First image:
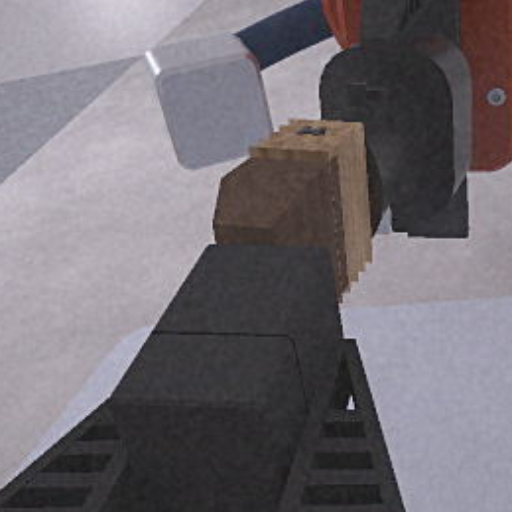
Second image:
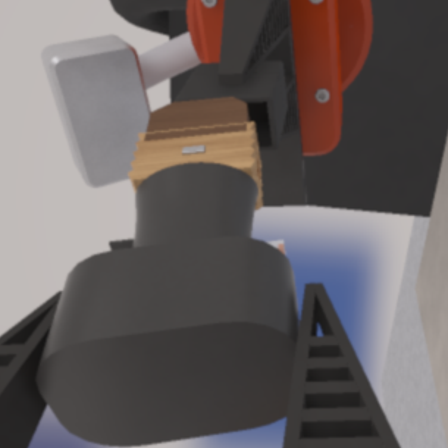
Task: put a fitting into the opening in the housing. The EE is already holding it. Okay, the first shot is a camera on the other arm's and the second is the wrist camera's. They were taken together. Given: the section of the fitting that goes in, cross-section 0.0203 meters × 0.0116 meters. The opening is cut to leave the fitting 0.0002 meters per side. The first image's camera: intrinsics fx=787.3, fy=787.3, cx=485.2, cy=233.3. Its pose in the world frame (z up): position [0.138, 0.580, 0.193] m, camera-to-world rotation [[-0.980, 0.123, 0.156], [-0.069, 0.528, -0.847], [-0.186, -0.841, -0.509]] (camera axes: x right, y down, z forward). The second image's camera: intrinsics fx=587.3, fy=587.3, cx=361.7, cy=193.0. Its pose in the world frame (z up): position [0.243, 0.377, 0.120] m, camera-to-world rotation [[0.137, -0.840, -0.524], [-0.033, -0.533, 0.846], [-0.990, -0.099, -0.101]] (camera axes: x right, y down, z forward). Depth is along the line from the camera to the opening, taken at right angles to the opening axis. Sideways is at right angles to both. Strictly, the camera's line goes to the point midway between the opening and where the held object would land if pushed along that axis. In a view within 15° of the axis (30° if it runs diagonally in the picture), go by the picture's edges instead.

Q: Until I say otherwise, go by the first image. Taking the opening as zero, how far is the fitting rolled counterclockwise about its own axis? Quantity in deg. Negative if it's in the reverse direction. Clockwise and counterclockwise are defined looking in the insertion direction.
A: 0
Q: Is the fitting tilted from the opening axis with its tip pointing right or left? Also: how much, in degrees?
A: 11° left
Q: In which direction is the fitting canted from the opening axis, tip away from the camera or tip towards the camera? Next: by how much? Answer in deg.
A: 3° towards
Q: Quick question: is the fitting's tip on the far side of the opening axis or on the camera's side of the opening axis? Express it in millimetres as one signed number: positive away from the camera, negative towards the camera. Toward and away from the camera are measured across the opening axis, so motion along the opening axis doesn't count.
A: -0.4
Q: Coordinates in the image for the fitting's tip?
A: (249, 275)
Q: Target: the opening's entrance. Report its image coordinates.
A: (283, 322)
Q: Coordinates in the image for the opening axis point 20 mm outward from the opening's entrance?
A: (322, 232)
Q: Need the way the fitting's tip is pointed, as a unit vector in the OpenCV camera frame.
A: [-0.20, 0.42, -0.89]
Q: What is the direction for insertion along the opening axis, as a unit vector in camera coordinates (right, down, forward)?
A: [-0.06, 0.55, -0.83]
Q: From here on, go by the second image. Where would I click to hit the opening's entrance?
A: (227, 125)
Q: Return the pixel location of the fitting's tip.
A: (205, 114)
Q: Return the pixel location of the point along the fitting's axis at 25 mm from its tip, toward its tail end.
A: (199, 180)
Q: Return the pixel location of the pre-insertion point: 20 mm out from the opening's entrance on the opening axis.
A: (209, 166)
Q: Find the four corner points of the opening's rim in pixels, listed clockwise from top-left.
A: (179, 104), (267, 101), (272, 146), (189, 148)
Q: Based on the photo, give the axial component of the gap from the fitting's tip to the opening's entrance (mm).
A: 4.8
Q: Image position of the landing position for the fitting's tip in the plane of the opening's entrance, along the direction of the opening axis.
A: (209, 106)
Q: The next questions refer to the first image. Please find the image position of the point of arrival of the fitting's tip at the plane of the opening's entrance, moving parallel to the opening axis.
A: (236, 299)
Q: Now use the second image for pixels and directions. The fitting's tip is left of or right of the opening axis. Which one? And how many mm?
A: 5.6 mm left
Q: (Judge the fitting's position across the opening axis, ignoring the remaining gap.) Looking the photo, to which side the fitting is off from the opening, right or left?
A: Left
